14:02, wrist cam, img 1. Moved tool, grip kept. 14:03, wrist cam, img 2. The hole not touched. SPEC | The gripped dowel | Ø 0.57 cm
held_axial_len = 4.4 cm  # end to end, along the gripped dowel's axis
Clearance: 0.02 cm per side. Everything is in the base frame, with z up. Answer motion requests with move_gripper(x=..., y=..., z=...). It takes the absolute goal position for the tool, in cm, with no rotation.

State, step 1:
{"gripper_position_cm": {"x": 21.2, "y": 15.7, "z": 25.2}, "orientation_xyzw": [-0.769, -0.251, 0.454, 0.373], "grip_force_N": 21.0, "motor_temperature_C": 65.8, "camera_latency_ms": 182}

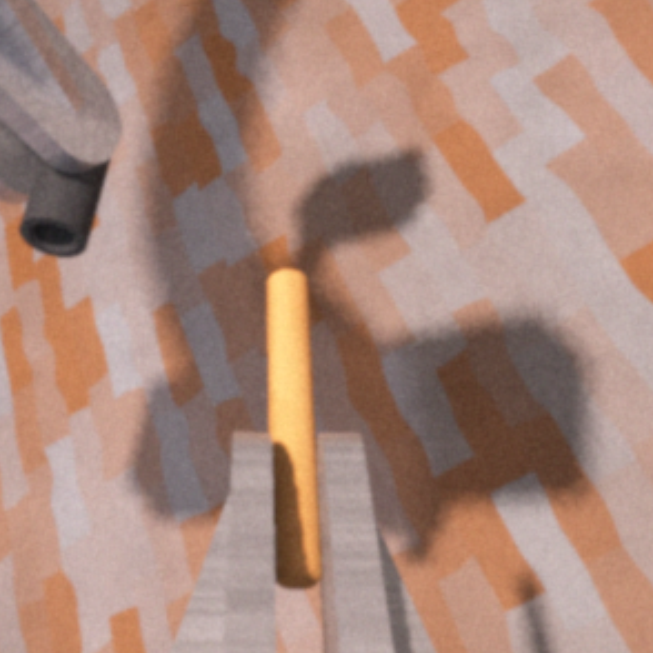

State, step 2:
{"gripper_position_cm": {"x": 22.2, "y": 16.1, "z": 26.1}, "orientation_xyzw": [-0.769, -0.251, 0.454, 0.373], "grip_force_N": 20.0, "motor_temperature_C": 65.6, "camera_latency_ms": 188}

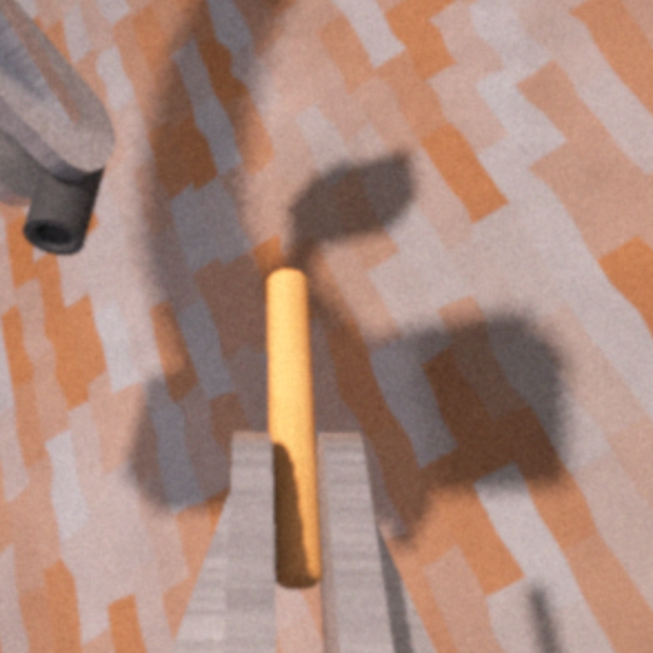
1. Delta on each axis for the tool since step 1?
{"x": 1.0, "y": 0.4, "z": 0.9}
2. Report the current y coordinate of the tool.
16.1
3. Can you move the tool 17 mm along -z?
move_gripper(x=22.2, y=16.1, z=24.4)
